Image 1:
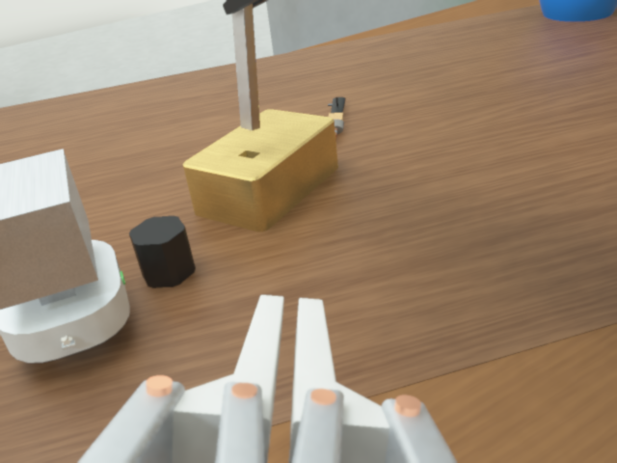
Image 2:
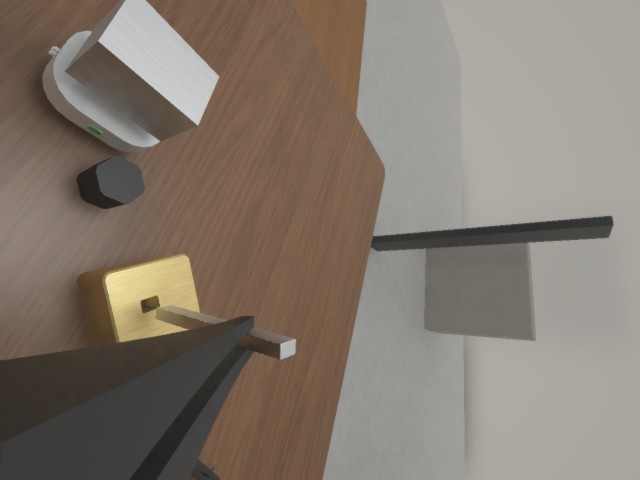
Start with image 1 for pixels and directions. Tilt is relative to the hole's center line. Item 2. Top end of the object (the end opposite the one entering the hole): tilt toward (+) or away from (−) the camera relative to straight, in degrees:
-4°
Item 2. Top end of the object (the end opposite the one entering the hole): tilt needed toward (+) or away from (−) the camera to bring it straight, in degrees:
4°
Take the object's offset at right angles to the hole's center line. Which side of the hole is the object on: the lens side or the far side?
the far side
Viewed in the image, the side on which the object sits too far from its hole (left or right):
Right
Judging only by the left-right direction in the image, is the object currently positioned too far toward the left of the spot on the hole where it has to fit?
No
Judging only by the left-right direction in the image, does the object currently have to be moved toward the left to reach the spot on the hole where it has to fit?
Yes
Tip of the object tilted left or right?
Left
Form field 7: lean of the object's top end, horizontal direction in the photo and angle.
Right, 5°
